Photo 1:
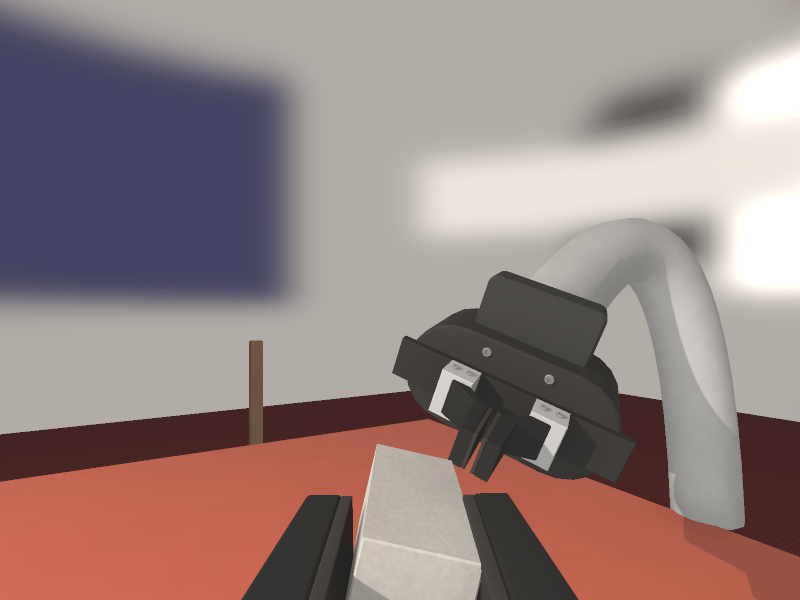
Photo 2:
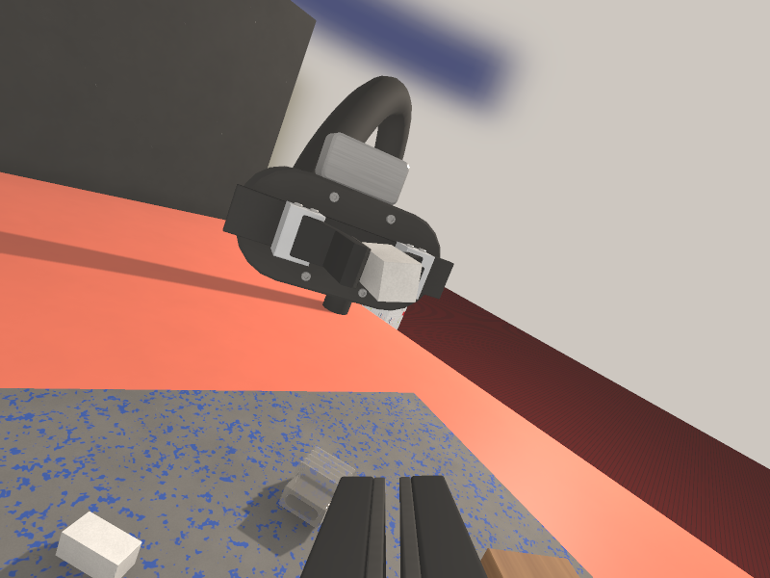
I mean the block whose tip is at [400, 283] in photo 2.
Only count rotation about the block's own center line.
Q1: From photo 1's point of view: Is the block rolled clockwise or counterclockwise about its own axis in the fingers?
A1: clockwise

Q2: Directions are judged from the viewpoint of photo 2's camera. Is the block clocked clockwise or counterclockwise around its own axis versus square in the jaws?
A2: counterclockwise

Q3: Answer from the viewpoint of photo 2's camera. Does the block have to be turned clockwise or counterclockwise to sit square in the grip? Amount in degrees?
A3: 13.7° clockwise
